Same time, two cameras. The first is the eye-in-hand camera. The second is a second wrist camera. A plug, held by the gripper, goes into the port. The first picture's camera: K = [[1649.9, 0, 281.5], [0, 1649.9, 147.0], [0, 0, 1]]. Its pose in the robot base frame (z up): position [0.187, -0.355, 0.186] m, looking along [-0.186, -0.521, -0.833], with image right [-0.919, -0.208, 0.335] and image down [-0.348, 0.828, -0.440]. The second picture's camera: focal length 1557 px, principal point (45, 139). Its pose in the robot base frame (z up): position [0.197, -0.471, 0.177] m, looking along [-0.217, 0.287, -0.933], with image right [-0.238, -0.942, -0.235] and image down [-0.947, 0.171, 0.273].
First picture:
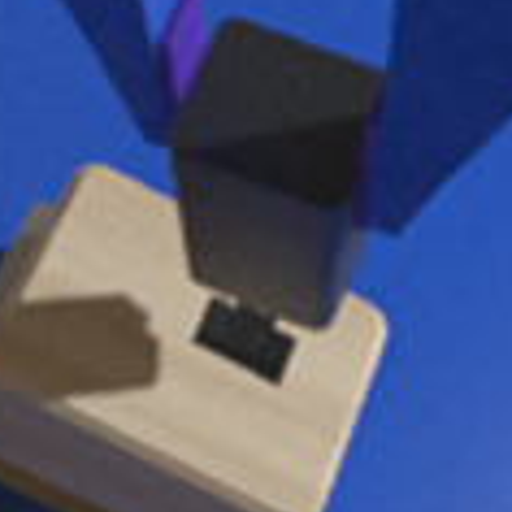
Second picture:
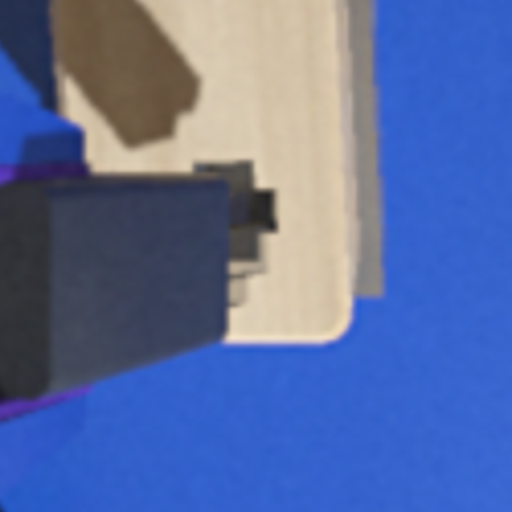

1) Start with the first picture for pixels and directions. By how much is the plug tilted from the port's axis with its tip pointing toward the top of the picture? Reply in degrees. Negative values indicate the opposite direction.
6

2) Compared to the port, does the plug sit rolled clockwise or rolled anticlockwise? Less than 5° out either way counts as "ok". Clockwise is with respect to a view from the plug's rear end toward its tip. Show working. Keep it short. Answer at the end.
Across its tip, its midline runs from (233, 272) to (327, 309)
Matched to the port, that would run from (233, 272) to (327, 309)
So it's rolled about 0°
=> ok

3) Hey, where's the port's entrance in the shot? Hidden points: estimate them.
(245, 340)

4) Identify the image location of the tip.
(280, 291)

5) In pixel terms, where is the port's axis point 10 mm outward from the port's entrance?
(272, 310)

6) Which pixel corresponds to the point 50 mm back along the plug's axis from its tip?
(280, 122)

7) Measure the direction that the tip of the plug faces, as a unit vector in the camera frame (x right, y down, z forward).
[0.00, 0.37, 0.93]

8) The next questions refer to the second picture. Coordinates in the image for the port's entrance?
(226, 211)

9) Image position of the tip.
(218, 246)

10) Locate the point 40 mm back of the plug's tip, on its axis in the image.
(45, 276)

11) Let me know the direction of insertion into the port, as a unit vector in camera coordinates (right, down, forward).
[0.23, -0.27, 0.93]

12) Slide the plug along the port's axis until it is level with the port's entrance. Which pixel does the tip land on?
(234, 206)

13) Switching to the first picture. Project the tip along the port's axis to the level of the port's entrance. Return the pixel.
(243, 331)
